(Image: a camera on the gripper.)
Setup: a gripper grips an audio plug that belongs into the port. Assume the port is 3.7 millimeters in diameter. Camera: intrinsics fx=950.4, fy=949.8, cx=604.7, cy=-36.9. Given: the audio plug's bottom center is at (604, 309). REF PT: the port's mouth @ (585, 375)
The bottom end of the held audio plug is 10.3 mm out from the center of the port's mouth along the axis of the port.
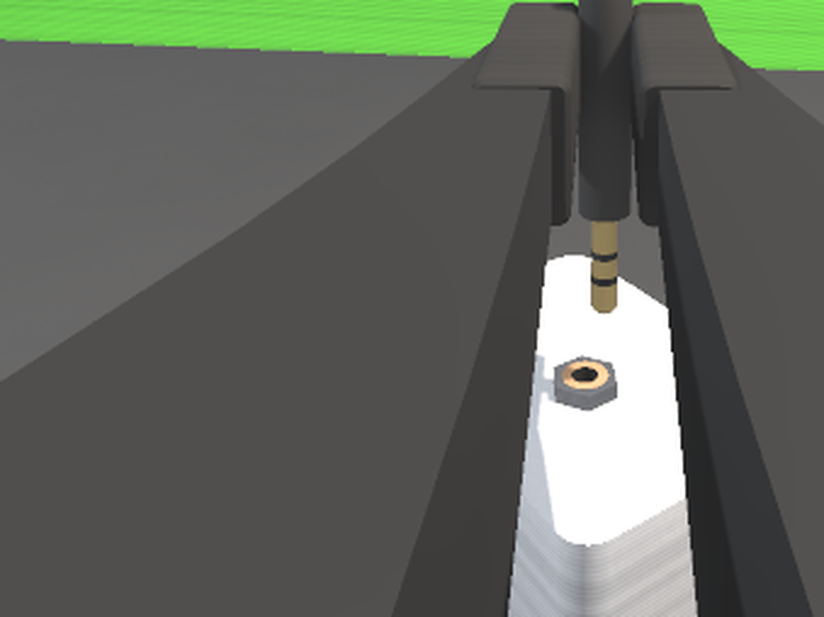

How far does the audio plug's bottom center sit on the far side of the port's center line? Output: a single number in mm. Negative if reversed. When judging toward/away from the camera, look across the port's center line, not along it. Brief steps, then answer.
Bottom at (604, 309), port at (585, 375)
Gap along the axis ≈ 10.3 mm
Pushed straight in, it lands at (603, 379)
Its miss has a component of 3.9 px nearer to the camera
Scale that way ≈ 4.39 px/mm
Offset = 3.9 / 4.39 = 0.9 mm
So: -0.9
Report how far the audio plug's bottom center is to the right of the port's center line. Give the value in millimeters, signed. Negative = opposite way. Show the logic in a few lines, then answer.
Bottom at (604, 309), port at (585, 375)
Gap along the axis ≈ 10.3 mm
Pushed straight in, it lands at (603, 379)
Its miss has a component of 18.8 px to the right
Scale that way ≈ 7.35 px/mm
Offset = 18.8 / 7.35 = 2.6 mm
So: 2.6
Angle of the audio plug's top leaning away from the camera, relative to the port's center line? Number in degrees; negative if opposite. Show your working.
If it were straight, the audio plug would be seen about 60° from end-on
It's seen about 60° from end-on
Its top leans 60 - 60 = 0°
So: 0
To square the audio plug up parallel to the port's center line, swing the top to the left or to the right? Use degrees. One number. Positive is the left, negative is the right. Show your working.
Bottom at (604, 309)
30 mm back along its center line: (605, 93)
If it were straight, that would be at (605, 93)
The difference has a component of 0.0 px to the right
At about 7.78 px/mm, that's 0.0 / 7.78 = 0.0 mm
Its top leans asin(0.0 / 30) = 0° that way
So: 0
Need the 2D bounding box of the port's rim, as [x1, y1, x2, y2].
[571, 367, 598, 383]
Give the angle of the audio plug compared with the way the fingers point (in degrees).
90 deg
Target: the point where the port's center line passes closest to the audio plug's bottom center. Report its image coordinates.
(585, 305)
